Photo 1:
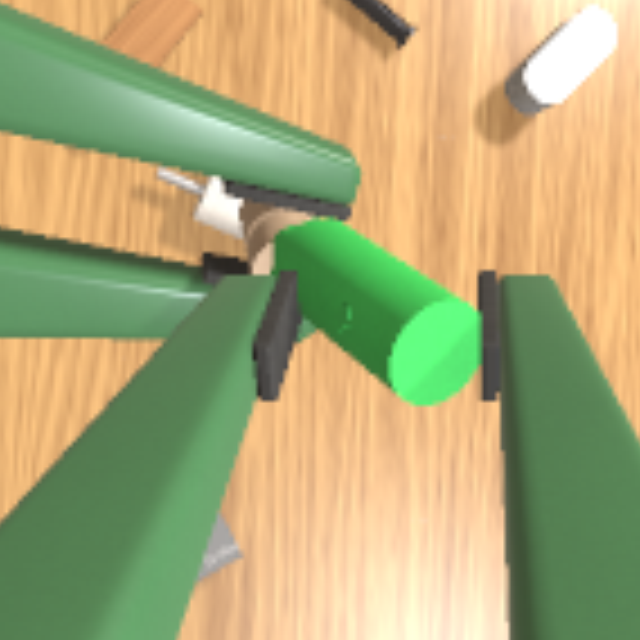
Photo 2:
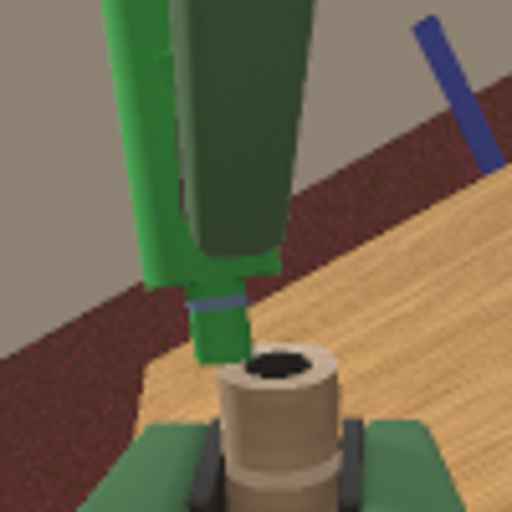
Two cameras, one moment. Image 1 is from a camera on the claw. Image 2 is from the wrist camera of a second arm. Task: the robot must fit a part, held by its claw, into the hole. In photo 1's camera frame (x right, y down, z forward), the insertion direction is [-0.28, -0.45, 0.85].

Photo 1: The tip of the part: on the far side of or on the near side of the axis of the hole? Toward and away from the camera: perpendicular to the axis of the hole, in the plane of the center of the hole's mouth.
Near side
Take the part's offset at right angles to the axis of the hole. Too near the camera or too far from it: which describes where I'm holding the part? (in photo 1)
Too near the camera.
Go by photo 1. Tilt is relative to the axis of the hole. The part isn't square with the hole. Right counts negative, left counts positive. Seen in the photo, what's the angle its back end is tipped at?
-19.9°
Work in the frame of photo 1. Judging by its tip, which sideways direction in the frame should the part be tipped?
Right
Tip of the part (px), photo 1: [289, 244]
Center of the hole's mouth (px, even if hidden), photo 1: [294, 274]
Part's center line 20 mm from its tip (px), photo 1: [367, 301]
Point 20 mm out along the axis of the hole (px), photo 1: [314, 346]
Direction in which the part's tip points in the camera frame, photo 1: [-0.59, -0.38, 0.71]
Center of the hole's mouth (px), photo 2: [277, 364]
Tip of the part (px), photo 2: [226, 363]
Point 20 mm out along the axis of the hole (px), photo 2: [266, 150]
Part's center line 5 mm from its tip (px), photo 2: [218, 308]
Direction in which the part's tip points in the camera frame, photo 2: [0.12, 0.98, 0.16]
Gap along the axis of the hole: 1.0 mm
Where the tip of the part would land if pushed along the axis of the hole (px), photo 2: [227, 373]
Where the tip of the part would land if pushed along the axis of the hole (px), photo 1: [288, 241]
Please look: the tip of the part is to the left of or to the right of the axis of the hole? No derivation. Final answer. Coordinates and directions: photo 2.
Left
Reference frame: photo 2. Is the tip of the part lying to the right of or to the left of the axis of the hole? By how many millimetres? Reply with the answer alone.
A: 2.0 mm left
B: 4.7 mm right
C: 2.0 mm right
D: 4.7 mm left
D
